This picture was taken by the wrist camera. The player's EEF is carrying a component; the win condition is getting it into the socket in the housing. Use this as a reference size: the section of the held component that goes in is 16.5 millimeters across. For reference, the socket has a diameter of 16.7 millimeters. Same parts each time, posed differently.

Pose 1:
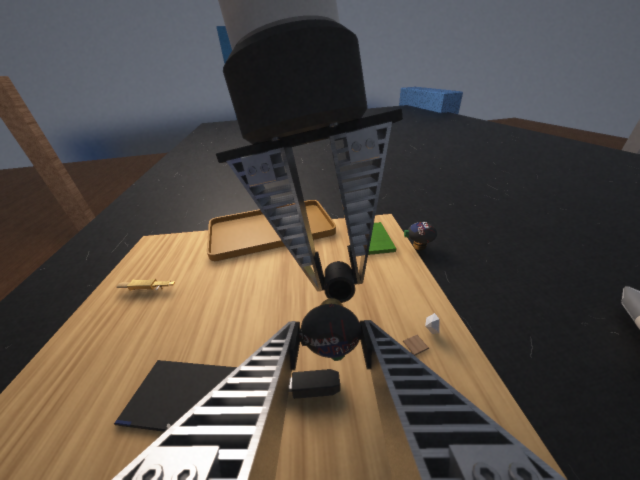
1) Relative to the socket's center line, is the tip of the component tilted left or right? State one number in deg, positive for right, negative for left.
+3
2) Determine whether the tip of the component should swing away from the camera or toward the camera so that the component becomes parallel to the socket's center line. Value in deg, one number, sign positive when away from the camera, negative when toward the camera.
0
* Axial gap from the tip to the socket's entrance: 18.0 mm

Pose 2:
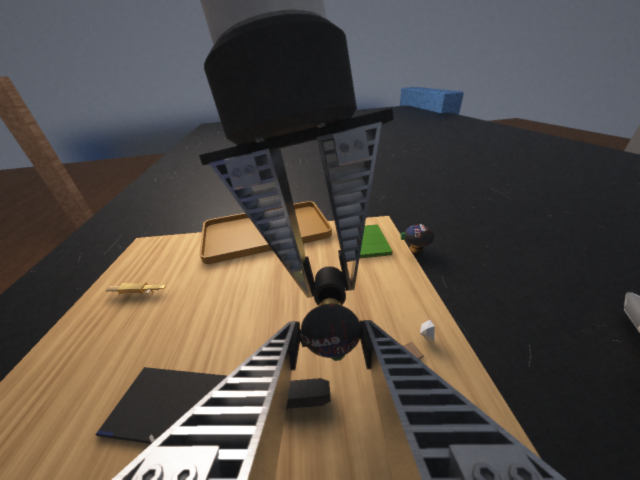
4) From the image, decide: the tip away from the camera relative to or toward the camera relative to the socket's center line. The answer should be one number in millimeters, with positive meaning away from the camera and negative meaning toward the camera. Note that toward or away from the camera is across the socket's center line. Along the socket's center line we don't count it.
0.0
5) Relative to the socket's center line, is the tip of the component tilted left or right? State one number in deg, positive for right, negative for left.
0
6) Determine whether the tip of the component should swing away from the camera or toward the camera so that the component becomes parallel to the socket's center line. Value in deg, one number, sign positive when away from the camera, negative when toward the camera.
0
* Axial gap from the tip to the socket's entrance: 10.2 mm

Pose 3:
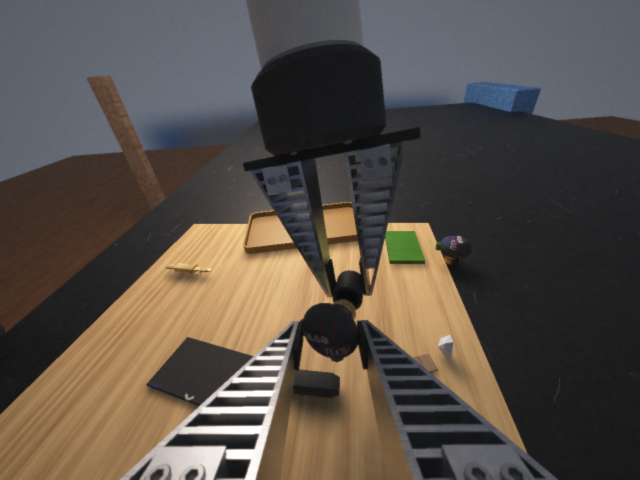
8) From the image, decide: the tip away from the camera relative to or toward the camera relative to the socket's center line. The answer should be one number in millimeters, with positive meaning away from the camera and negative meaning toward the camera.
-10.1
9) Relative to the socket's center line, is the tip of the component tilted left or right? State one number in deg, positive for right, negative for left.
+17
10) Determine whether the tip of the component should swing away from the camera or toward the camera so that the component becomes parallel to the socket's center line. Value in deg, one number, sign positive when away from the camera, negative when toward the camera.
+4
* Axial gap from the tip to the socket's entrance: 21.9 mm

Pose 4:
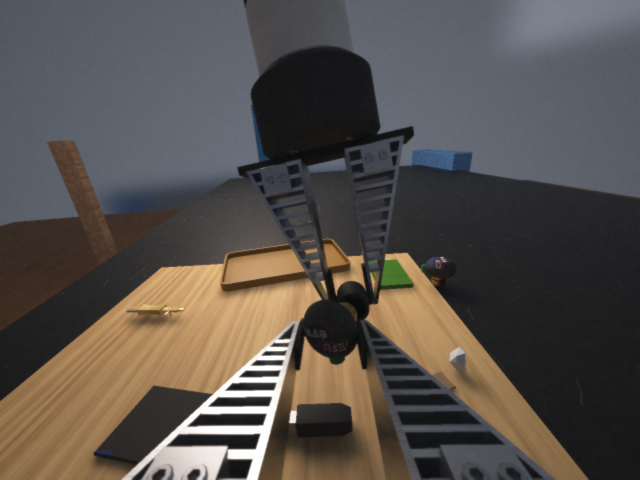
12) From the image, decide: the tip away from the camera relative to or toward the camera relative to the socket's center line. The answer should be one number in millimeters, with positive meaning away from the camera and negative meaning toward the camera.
-0.7
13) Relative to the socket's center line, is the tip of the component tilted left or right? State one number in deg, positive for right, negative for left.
+30
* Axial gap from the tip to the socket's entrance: 5.4 mm

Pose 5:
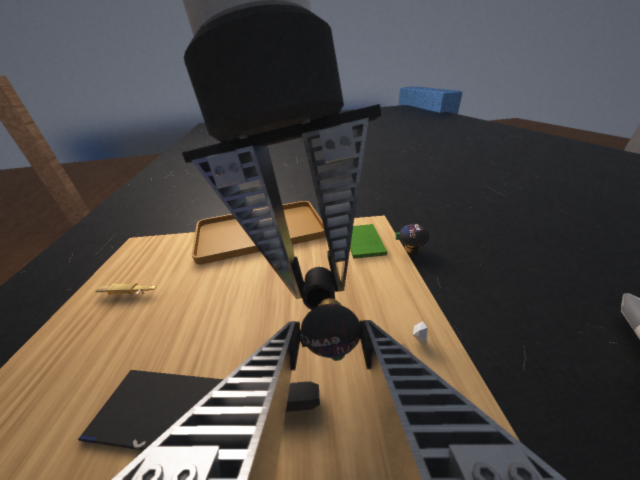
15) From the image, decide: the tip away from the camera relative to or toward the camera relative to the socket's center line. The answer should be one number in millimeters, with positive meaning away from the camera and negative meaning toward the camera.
+1.9
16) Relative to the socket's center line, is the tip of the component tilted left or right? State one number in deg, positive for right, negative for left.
0
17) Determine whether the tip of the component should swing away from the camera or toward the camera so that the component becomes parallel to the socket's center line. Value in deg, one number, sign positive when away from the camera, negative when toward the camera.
0
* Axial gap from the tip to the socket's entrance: 6.1 mm

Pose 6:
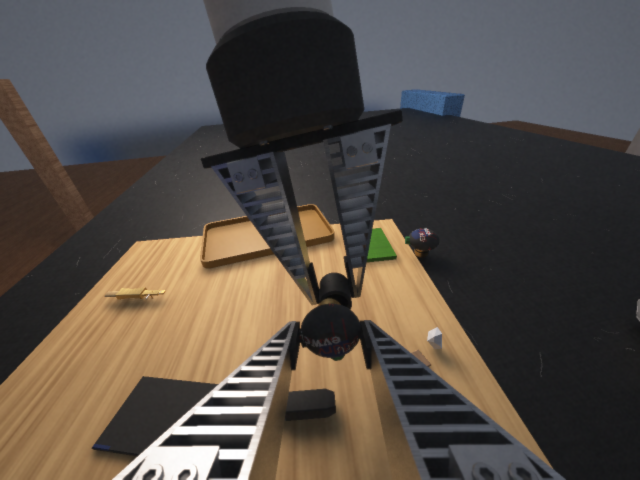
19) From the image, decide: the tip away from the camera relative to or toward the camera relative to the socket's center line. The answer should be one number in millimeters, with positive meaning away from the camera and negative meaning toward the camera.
-1.0
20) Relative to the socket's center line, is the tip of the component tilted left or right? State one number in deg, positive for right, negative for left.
-2
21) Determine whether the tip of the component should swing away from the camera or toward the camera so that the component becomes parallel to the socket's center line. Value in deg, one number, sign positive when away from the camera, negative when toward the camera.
0
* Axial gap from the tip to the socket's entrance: 3.0 mm

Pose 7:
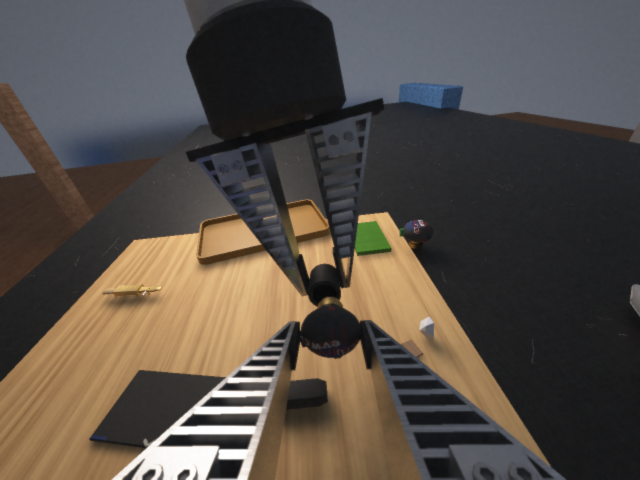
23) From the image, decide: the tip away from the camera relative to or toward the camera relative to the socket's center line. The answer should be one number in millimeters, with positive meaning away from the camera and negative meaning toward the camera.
+1.8
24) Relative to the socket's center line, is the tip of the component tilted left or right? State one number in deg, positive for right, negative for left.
0
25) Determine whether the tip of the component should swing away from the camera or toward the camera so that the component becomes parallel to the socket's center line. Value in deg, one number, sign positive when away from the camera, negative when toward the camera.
+7
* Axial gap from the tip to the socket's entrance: 7.5 mm

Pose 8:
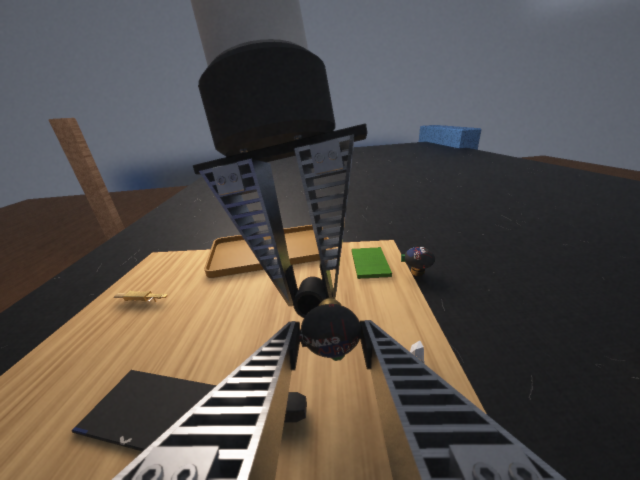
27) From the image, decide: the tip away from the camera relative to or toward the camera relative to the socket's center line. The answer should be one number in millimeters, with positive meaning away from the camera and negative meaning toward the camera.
-6.8
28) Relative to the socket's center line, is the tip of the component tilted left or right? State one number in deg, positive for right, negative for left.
-6
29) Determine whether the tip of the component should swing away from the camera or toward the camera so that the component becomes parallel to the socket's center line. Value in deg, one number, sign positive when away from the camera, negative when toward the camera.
+6
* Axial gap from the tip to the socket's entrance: 6.5 mm
